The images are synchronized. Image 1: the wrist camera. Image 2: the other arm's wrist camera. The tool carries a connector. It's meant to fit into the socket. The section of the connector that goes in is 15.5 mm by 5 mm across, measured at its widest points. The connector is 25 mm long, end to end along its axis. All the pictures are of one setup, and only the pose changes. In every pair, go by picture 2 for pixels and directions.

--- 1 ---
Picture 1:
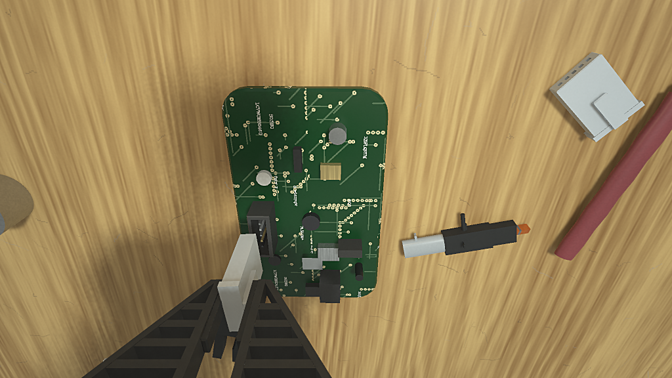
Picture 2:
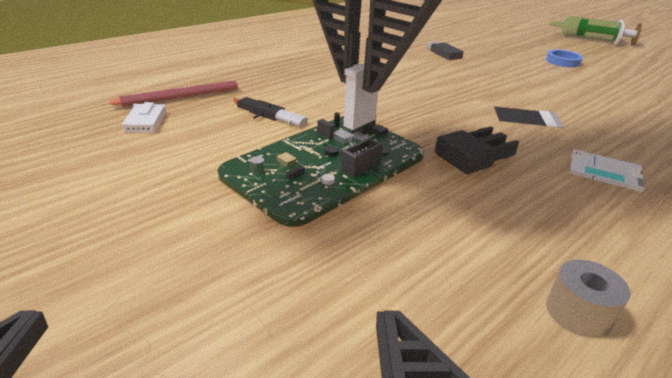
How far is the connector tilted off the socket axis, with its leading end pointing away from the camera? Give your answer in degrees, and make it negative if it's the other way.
-1

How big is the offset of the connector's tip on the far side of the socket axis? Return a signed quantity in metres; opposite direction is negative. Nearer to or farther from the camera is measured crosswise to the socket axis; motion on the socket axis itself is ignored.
-0.0024

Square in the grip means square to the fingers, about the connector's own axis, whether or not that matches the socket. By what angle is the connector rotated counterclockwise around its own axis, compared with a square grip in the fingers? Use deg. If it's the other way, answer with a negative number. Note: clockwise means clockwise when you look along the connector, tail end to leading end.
3

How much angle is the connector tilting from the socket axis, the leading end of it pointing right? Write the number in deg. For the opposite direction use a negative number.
1

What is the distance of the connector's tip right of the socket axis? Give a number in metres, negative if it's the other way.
-0.0022

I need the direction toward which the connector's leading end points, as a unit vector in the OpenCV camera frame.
[-0.04, 0.84, 0.55]

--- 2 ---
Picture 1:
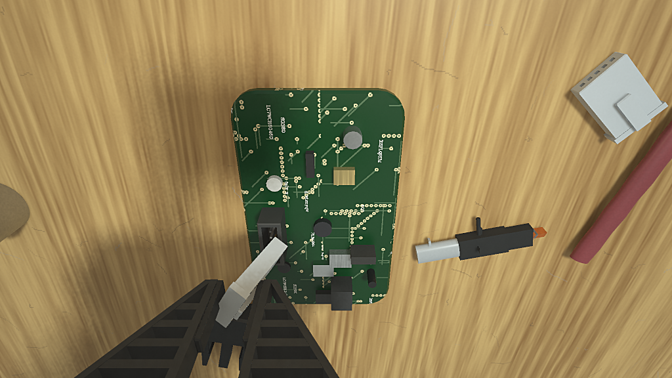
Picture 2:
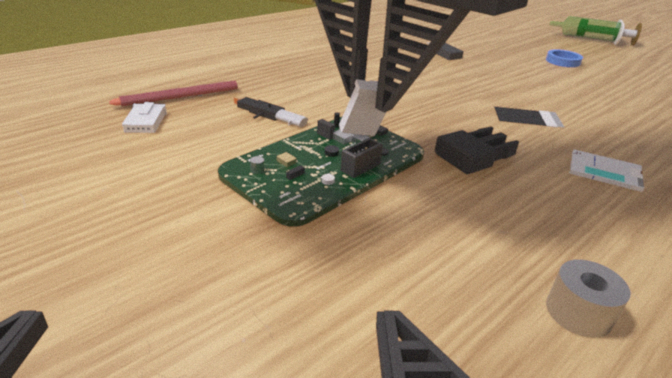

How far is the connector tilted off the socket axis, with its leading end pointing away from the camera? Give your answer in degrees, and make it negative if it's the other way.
14

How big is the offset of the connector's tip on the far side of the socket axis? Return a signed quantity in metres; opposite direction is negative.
-0.0008

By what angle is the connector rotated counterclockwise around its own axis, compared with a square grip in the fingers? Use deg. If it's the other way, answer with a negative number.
-31

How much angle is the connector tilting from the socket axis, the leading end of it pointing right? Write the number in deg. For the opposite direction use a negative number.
-16

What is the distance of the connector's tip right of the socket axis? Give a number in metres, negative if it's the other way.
-0.0033

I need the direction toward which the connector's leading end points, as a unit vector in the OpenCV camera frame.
[-0.30, 0.62, 0.73]

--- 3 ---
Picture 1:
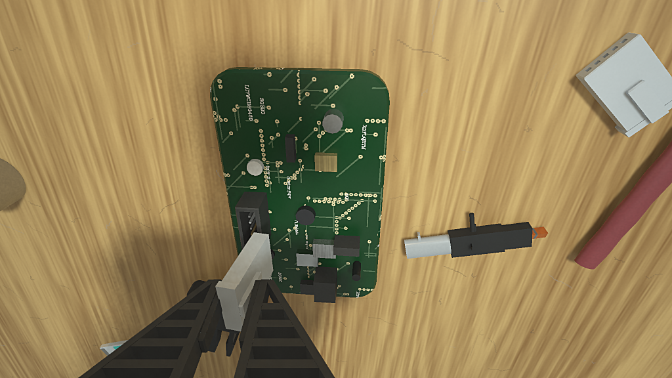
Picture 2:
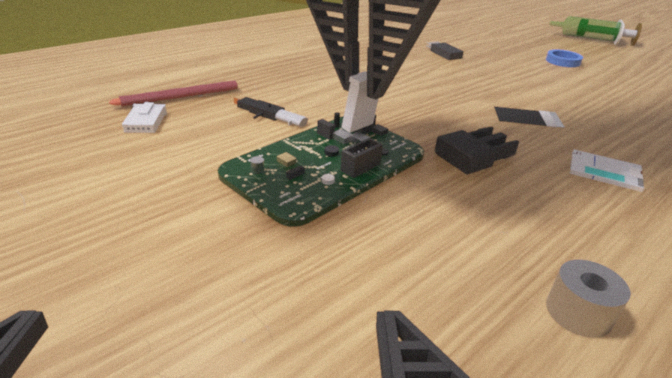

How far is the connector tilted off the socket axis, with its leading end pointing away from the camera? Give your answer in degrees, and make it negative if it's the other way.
3

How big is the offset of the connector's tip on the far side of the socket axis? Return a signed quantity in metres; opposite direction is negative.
0.0064

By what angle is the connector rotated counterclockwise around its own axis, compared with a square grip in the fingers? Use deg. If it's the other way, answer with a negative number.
0

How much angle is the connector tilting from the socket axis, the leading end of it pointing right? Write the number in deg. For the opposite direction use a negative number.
-7

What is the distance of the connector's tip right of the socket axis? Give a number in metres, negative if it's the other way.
-0.0033

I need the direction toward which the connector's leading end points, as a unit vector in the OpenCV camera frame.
[-0.16, 0.77, 0.61]

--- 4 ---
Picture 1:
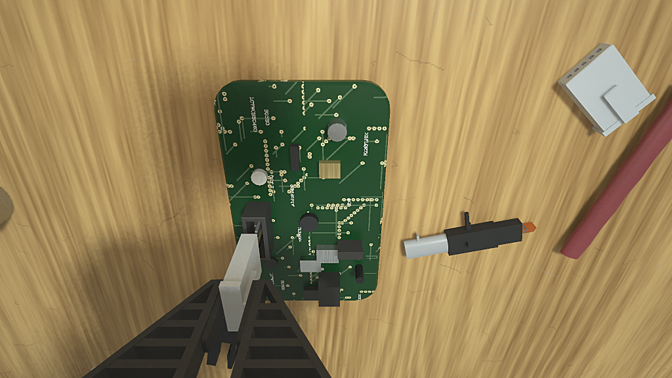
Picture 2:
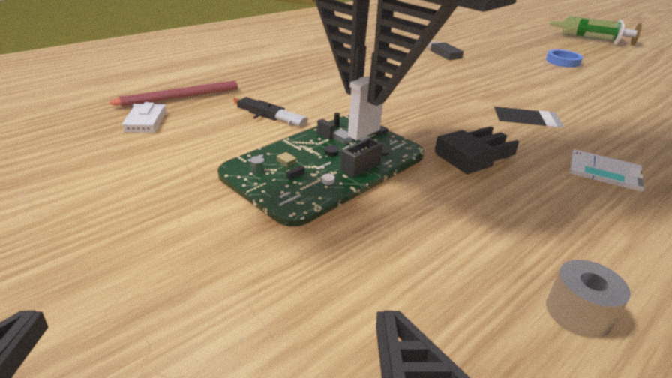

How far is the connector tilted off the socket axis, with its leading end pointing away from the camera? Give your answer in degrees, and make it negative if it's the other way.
0

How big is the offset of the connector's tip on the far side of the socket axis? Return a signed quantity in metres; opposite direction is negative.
0.0000

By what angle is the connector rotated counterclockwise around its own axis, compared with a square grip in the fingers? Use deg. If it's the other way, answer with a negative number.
0

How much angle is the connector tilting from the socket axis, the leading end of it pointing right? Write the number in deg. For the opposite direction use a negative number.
0

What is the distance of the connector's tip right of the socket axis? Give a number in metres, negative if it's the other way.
0.0000

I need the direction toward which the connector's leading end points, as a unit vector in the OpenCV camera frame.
[-0.05, 0.82, 0.56]

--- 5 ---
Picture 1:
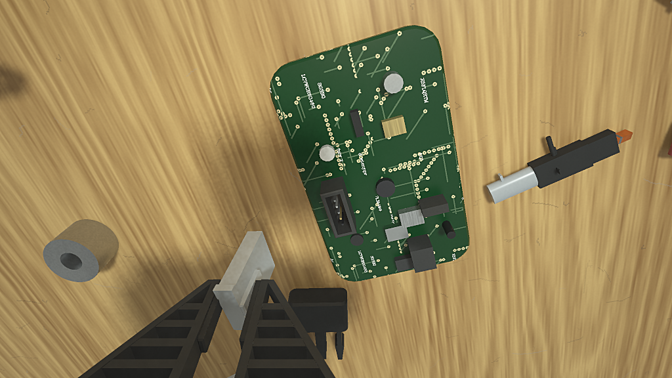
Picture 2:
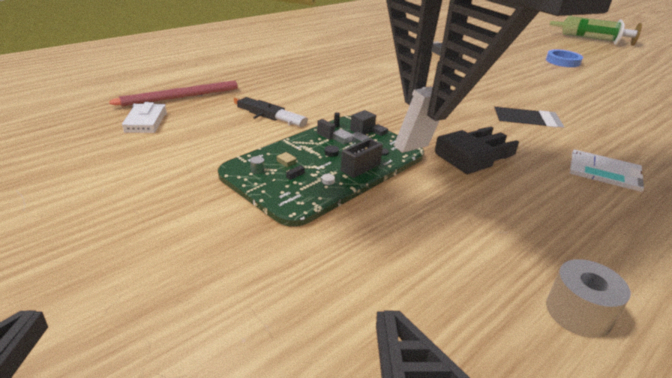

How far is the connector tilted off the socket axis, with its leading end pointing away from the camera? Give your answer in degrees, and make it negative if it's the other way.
2

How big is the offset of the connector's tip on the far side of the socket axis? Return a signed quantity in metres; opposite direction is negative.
-0.0163

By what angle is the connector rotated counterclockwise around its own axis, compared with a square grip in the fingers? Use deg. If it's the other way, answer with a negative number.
10

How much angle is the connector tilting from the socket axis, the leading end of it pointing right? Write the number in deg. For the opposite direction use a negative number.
-12

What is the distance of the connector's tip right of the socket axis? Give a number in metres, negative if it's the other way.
0.0201

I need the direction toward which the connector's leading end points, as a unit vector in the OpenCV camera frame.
[-0.25, 0.76, 0.60]
